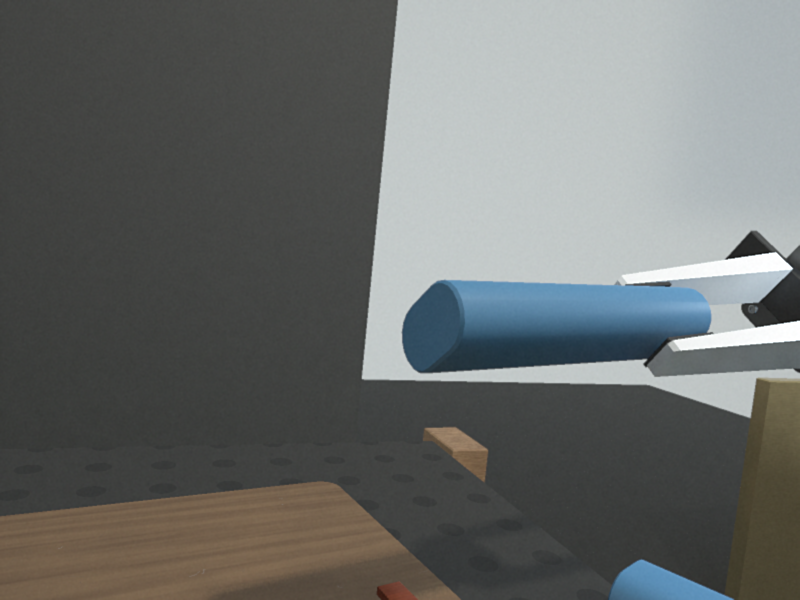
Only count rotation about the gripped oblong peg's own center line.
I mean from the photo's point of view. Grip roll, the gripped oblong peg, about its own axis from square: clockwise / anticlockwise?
clockwise
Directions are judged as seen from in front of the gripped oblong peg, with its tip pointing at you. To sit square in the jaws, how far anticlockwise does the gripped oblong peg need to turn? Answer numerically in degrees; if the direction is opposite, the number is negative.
13
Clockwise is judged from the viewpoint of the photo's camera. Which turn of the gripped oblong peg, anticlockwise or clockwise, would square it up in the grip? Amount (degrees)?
13° anticlockwise
